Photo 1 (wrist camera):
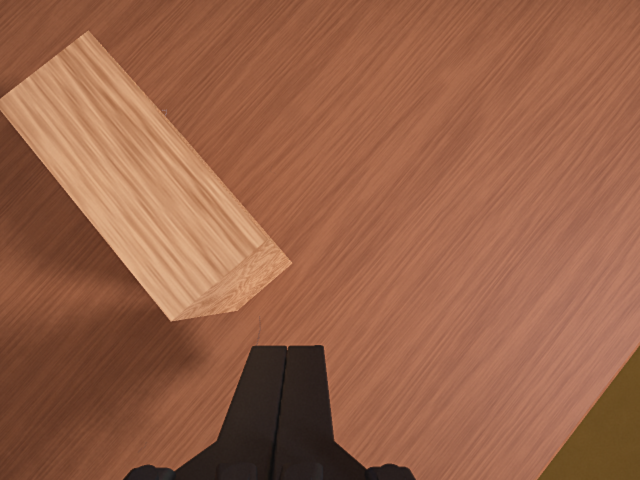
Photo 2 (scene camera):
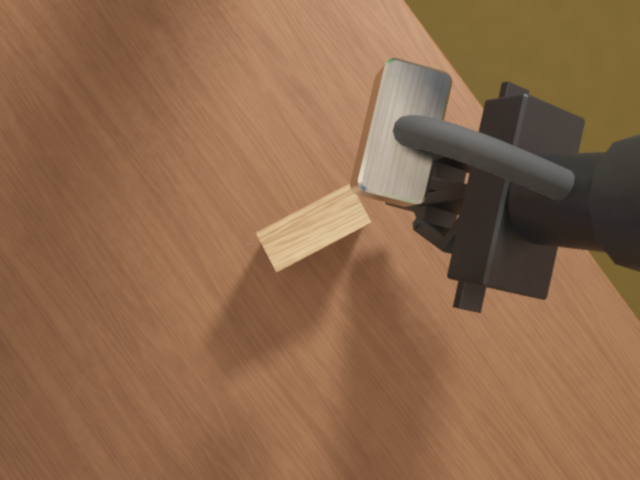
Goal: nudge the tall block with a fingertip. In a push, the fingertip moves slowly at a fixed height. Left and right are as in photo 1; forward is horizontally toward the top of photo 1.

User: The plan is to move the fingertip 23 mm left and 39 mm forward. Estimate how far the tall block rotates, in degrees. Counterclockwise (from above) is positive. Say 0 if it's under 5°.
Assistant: 0

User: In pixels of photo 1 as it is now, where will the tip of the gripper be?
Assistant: (205, 237)

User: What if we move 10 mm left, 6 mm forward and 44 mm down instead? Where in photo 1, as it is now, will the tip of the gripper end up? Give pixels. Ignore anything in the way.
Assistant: (271, 342)
